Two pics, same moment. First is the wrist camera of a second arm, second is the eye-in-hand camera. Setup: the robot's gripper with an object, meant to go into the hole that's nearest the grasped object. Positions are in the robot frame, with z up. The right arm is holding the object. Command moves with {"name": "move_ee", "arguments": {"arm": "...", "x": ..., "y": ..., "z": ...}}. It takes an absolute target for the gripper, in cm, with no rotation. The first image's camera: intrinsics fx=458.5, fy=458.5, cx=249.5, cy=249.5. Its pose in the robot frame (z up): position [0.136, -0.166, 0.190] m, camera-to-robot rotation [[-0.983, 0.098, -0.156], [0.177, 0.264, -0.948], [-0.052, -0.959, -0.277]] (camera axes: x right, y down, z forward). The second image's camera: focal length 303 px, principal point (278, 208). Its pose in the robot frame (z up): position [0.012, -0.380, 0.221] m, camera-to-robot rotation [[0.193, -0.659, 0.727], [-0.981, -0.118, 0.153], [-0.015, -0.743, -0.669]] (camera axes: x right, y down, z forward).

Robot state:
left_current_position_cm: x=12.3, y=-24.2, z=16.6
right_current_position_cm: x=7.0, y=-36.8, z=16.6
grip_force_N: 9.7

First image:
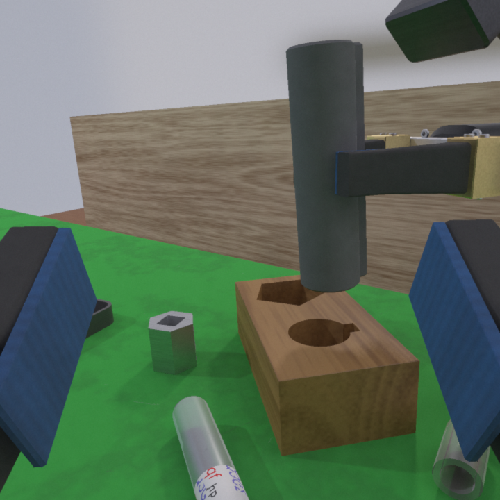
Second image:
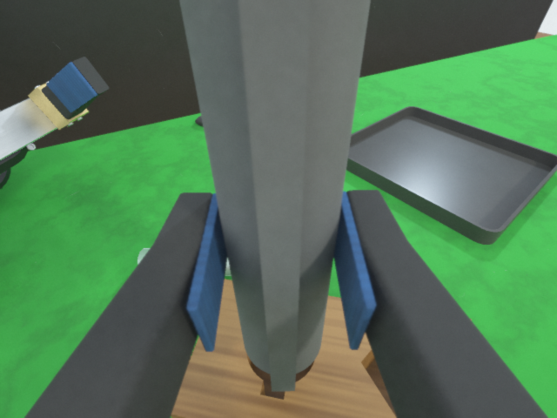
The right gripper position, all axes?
x=7.0, y=-36.8, z=16.6

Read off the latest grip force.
9.7 N
